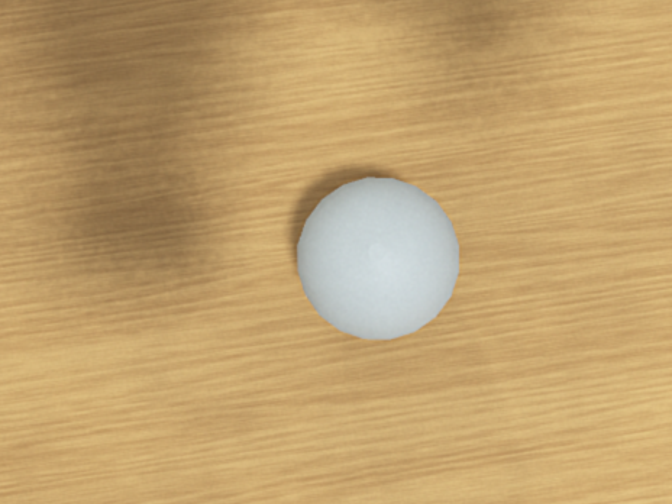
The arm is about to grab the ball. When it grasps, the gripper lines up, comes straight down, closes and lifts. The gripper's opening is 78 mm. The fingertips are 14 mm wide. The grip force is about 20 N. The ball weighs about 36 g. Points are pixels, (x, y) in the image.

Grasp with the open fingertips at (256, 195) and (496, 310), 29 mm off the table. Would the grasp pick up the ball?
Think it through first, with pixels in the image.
Way in: clear.
The fingers overlap it by 19 mm from their tips.
Width at the pads: 46 mm
Once gripped, the pads press on it about 10° from head-on.
Weight: about 36 g
Center of mass: (378, 258), 1 mm horizontally from the middle of where it's gripped
The pads can hold that.
Answer: Yes.
